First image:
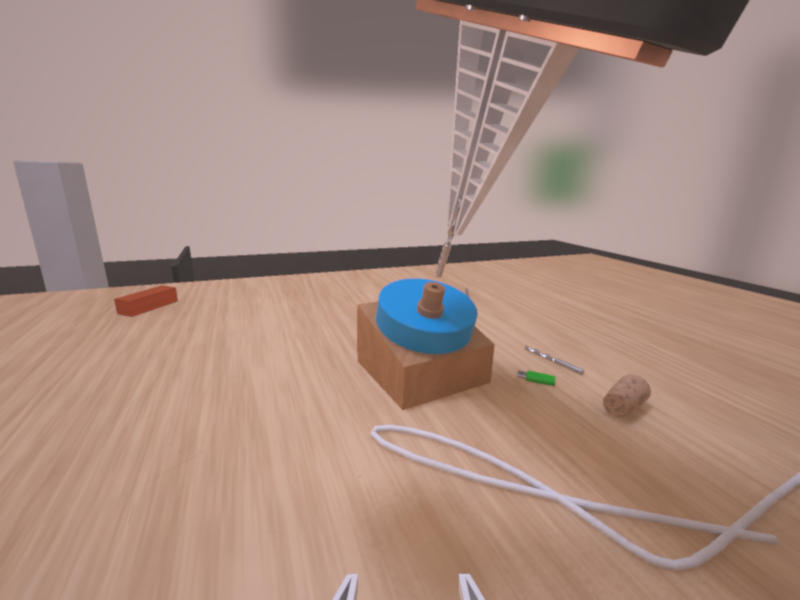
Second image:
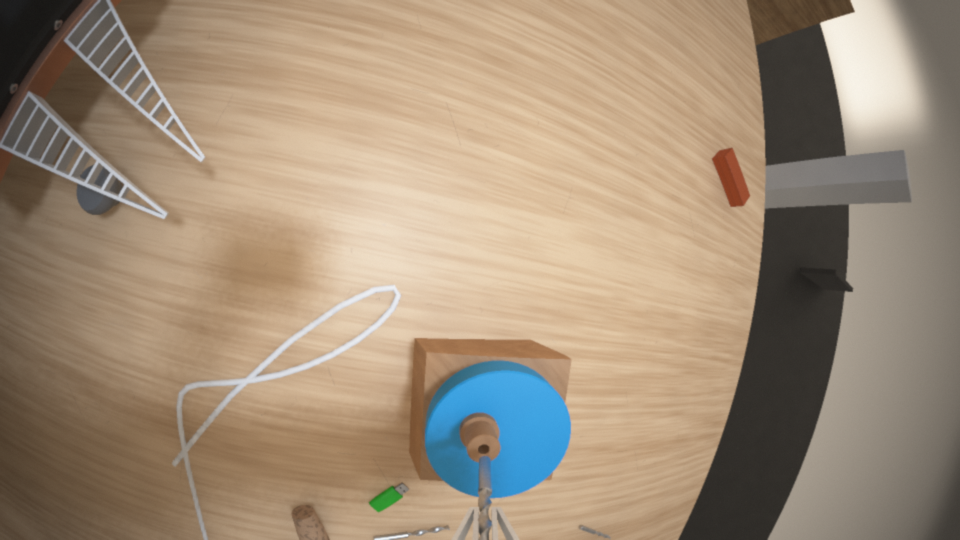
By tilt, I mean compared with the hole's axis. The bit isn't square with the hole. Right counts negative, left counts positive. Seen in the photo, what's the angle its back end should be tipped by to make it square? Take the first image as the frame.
3.8°

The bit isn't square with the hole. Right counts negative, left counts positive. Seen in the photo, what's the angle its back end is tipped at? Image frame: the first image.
-3.8°

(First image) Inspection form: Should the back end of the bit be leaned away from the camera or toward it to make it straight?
The back end should be leaned 6.4° away from the camera.
